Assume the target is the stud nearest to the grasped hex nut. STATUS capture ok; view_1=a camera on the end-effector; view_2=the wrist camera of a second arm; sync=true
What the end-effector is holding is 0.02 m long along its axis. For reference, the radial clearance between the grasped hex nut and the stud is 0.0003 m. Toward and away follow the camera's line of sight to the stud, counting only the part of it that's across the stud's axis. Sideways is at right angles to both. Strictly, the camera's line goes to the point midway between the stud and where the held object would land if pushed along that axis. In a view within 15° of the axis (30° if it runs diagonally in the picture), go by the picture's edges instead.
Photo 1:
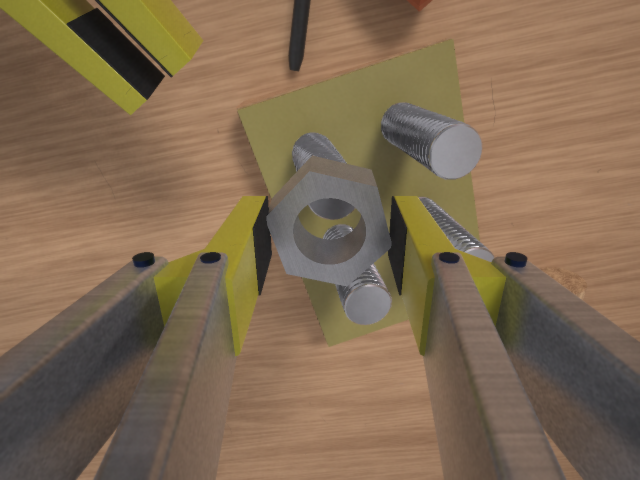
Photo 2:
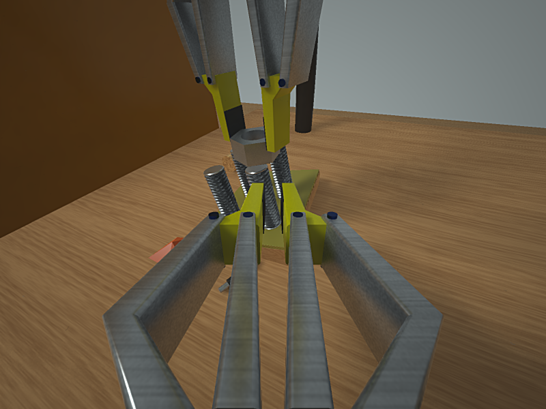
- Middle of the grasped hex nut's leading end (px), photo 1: (329, 210)
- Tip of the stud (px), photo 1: (334, 194)
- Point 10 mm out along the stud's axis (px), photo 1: (338, 202)
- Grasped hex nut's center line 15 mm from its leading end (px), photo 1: (329, 226)
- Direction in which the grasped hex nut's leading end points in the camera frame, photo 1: [0.00, -0.43, 0.90]
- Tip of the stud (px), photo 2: (256, 167)
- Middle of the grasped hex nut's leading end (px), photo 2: (257, 155)
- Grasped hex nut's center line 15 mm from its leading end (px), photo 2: (255, 140)
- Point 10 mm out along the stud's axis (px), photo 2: (253, 158)
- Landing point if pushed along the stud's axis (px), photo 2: (260, 166)
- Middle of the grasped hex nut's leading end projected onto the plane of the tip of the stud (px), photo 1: (325, 200)

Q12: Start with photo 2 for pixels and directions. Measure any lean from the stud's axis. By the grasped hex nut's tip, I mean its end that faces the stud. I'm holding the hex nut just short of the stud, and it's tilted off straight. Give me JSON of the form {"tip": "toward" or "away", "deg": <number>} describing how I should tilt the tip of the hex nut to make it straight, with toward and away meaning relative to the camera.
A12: {"tip": "toward", "deg": 6.6}

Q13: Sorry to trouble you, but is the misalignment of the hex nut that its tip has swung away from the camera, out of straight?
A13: Yes

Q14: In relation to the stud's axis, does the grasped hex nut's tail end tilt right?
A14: Yes
